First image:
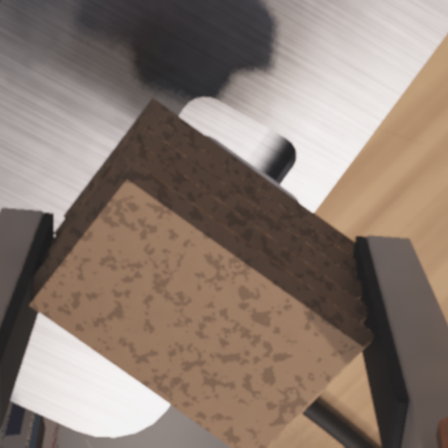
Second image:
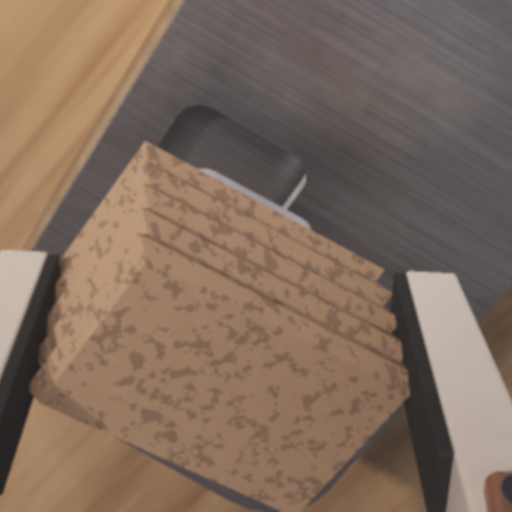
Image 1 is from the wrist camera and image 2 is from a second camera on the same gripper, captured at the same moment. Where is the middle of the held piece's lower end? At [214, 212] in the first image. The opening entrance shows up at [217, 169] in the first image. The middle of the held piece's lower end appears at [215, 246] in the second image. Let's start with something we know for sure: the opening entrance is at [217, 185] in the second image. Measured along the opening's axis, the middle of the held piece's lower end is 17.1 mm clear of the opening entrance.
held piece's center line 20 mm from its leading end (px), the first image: [201, 277]
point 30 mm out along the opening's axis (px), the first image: [229, 261]
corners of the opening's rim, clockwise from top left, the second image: [190, 95], [316, 168], [242, 270], [122, 201]
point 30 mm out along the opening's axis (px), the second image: [193, 288]
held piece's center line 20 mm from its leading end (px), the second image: [221, 333]
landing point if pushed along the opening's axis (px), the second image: [226, 191]
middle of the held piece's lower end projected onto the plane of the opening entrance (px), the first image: [209, 164]
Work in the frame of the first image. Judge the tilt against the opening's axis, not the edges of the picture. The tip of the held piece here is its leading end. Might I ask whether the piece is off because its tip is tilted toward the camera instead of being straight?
No
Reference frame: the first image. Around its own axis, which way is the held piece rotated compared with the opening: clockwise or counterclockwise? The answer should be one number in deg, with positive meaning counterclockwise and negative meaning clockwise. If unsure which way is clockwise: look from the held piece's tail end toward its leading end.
-3
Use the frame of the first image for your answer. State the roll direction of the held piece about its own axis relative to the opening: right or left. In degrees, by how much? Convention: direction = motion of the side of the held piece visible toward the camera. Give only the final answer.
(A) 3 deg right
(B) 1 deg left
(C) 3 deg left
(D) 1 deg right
A
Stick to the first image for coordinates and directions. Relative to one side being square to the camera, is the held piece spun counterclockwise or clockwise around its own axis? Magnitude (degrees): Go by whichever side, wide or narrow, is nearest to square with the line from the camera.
25 deg clockwise
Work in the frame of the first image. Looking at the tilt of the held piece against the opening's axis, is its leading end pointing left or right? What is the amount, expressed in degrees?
9 deg right
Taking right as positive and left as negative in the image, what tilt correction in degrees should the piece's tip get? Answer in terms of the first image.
-9°
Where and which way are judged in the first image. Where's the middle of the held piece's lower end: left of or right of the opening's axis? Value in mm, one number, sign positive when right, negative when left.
-1.7
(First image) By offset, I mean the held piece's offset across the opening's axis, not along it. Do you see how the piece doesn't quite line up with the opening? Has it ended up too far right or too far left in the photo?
It's ended up too far left.
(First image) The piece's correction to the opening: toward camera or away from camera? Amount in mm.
Away from camera, 1.4 mm.
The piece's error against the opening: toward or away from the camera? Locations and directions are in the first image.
Toward
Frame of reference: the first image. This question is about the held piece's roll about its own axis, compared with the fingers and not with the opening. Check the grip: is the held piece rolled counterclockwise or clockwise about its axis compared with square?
clockwise
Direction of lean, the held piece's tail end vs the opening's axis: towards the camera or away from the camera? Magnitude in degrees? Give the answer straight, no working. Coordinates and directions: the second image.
1 deg away
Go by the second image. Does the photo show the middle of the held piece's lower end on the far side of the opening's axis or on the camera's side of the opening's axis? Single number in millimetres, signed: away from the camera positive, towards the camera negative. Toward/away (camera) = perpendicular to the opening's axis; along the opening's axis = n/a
+0.8
